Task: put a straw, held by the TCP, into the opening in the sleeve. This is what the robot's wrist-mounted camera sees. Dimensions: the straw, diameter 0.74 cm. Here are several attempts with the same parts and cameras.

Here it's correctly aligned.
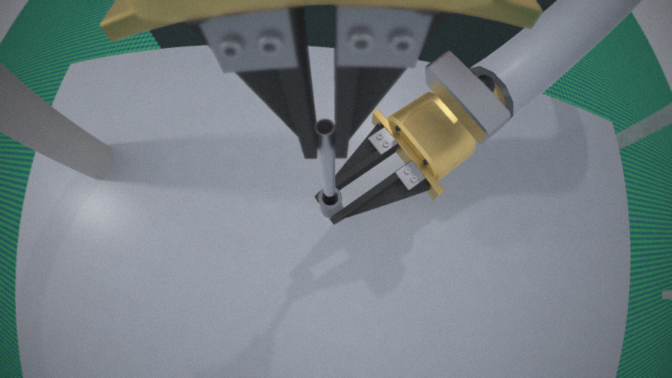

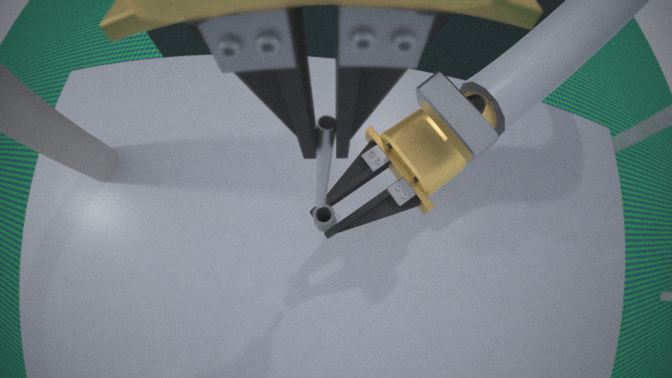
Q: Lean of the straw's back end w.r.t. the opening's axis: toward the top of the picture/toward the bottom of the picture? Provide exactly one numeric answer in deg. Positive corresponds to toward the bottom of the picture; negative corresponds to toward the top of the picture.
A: -7
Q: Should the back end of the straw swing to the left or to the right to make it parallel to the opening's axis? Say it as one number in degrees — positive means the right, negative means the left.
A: -5
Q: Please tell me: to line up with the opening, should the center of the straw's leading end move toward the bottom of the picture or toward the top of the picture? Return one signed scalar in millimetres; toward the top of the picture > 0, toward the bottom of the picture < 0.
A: -1.8
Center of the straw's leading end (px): (319, 202)

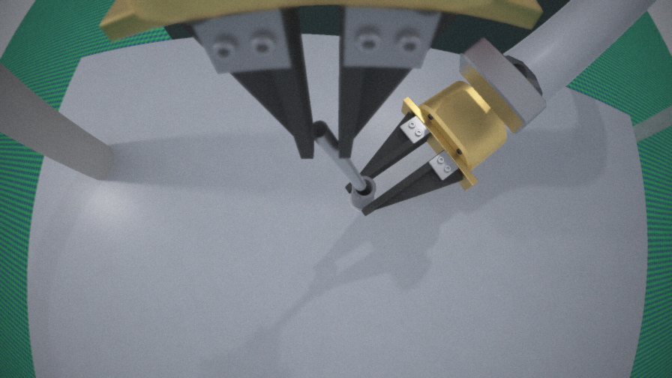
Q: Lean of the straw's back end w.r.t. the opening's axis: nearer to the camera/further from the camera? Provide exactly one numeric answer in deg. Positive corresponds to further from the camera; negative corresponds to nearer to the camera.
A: -4
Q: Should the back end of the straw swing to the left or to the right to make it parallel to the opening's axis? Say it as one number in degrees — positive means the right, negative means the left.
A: 13
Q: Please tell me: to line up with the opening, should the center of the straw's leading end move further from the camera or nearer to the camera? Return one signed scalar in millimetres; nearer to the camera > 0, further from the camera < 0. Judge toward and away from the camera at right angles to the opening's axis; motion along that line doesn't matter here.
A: -1.2
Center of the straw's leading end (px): (360, 185)

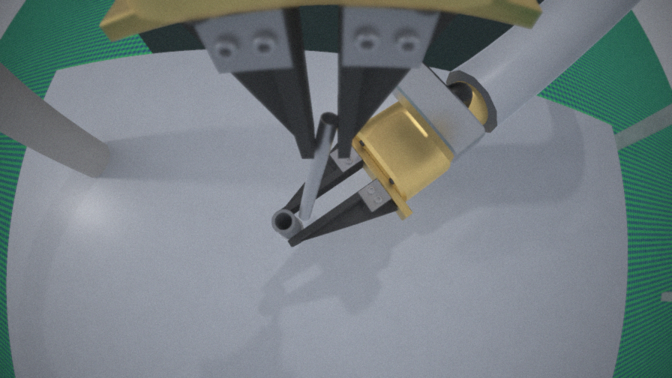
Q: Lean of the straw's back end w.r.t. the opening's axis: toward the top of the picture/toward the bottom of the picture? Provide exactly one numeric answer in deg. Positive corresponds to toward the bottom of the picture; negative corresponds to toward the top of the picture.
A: -15
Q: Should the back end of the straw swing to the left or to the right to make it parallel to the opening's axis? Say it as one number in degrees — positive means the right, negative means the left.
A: -12
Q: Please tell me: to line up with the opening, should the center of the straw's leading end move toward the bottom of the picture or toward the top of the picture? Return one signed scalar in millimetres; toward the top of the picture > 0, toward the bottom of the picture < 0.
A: -2.1
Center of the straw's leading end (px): (304, 215)

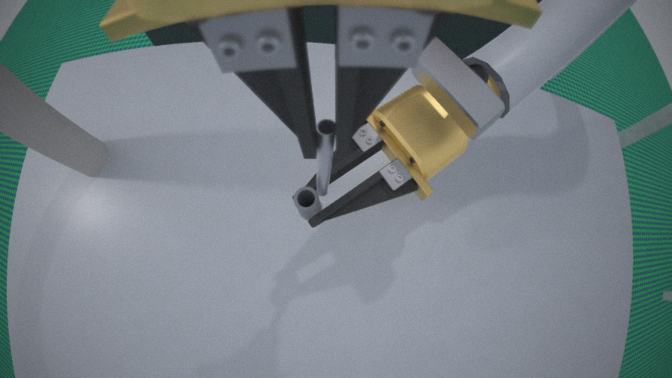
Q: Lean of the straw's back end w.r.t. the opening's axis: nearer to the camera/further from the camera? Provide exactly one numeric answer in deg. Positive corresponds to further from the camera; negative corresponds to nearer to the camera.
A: -1
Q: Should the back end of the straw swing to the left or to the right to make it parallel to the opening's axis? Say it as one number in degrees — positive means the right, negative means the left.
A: -3
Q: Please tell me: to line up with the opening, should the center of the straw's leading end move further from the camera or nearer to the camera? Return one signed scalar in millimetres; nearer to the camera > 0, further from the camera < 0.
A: 2.1
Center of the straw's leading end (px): (322, 190)

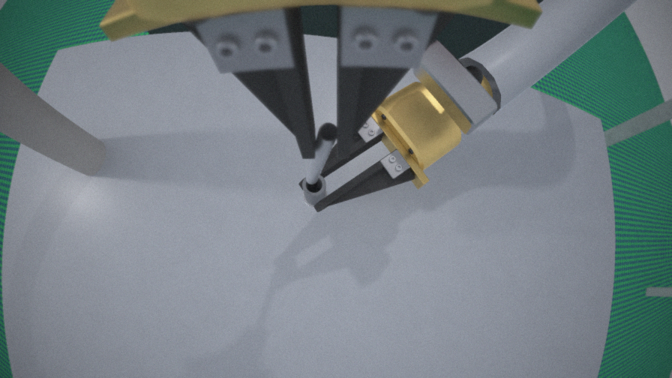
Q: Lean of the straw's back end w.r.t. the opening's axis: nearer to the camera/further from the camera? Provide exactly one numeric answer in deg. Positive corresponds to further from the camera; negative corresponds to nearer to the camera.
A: -6
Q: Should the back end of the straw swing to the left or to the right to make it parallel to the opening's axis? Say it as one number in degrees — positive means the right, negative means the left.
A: -6
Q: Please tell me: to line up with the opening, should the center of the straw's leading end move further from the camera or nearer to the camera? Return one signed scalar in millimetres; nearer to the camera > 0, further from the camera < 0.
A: 0.3
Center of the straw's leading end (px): (311, 178)

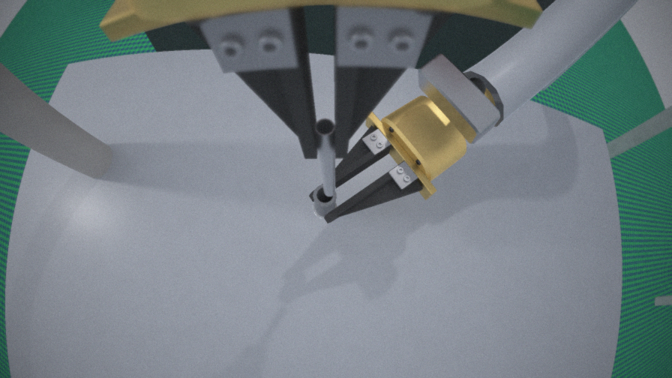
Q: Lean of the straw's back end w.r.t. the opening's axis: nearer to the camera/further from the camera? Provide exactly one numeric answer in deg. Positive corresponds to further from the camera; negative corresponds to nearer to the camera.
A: -2
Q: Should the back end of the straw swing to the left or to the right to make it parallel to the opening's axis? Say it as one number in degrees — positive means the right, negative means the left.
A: 2
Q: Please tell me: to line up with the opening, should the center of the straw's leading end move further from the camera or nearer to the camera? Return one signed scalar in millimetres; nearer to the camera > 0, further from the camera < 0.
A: -3.3
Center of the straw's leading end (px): (329, 190)

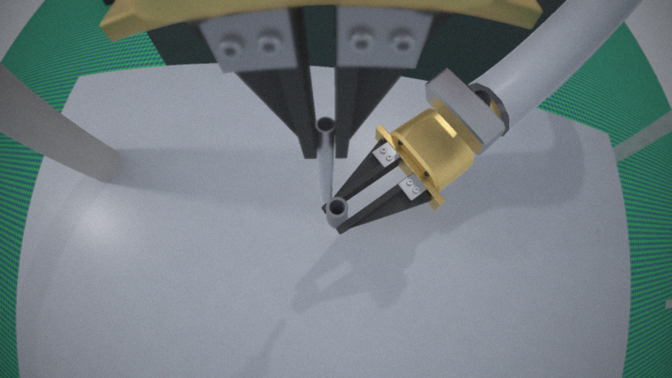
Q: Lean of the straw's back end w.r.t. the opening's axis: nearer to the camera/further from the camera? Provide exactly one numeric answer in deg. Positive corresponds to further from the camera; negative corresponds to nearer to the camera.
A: 0
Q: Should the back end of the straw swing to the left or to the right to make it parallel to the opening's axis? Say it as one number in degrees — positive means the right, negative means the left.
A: -2
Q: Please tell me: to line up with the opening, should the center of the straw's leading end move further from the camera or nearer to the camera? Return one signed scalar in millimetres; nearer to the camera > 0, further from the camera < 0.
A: -2.2
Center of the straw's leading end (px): (326, 197)
